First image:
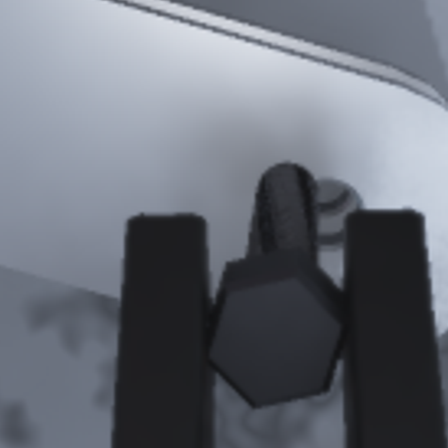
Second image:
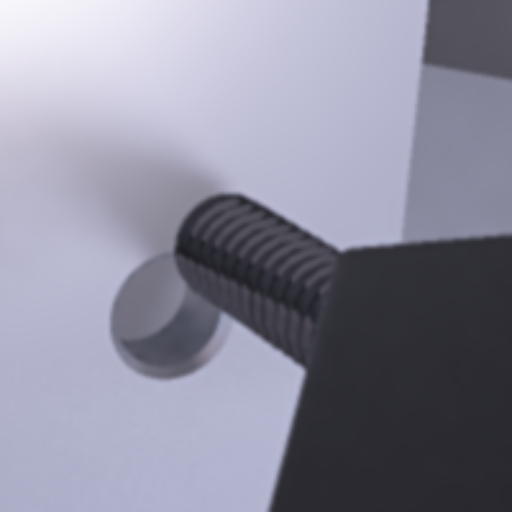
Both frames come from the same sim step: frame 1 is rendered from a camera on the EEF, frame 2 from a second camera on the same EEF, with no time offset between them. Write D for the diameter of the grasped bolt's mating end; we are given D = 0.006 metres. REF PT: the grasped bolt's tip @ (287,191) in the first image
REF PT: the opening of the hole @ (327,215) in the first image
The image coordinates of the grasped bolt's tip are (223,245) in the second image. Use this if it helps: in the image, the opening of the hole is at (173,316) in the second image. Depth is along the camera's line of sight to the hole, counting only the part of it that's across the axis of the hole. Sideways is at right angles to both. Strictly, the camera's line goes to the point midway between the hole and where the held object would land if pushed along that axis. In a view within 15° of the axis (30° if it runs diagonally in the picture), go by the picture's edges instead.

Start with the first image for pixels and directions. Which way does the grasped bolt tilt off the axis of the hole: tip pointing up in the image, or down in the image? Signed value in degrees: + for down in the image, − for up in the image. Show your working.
Tip at (287,191)
30 mm back along its center line: (280,281)
If it were straight, that would be at (292,271)
The difference has a component of 9.7 px down in the image
At about 12.57 px/mm, that's 9.7 / 12.57 = 0.8 mm
Its back end leans asin(0.8 / 30) = 2° that way, so its tip points up in the image
=> -2
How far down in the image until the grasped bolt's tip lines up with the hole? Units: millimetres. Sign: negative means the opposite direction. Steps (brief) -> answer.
Tip at (287,191), hole at (327,215)
Gap along the axis ≈ 2.0 mm
Pushed straight in, it lands at (287,186)
Its miss has a component of 28.7 px up in the image
Scale that way ≈ 10.09 px/mm
Offset = 28.7 / 10.09 = 2.8 mm
=> 2.8
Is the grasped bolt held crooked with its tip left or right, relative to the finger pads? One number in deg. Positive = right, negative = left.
2
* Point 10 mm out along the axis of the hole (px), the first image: (331,239)
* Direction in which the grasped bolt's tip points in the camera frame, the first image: [-0.01, -0.16, 0.99]
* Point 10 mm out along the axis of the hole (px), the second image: (261,380)
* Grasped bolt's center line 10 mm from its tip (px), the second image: (311,301)
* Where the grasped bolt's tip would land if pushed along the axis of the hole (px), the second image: (206,233)
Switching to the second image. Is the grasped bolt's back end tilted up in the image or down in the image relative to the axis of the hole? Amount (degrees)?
0 deg
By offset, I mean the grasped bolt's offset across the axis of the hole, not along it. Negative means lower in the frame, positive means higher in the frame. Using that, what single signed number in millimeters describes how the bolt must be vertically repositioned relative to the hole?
-4.7 mm
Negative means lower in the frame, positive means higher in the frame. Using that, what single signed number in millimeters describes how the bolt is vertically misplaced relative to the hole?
+4.7 mm
